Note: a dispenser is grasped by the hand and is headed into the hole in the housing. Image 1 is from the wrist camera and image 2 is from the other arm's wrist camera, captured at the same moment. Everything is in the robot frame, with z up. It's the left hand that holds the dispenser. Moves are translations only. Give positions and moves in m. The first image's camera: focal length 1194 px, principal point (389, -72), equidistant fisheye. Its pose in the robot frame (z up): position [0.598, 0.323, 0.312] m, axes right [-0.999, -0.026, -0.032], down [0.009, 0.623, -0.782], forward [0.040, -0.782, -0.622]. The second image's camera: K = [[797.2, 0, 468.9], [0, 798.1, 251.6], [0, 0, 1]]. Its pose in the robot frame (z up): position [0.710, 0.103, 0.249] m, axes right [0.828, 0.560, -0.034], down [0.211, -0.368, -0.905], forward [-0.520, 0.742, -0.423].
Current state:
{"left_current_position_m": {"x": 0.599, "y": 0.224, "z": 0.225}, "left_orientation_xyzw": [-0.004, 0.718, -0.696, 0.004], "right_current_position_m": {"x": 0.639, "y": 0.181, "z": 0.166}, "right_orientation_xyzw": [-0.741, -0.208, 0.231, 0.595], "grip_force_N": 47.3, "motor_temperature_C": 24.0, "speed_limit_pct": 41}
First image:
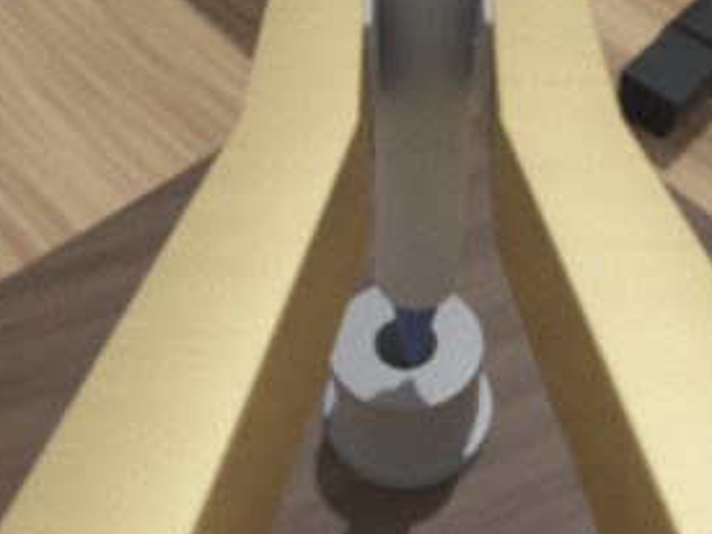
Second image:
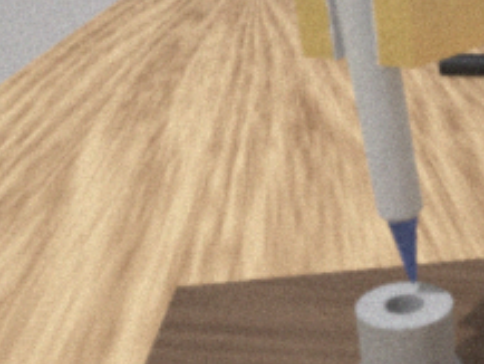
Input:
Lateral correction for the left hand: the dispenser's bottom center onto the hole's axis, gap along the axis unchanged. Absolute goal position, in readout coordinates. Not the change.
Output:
{"x": 0.600, "y": 0.219, "z": 0.225}

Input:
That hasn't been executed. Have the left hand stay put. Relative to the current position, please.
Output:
{"x": 0.000, "y": 0.000, "z": 0.000}
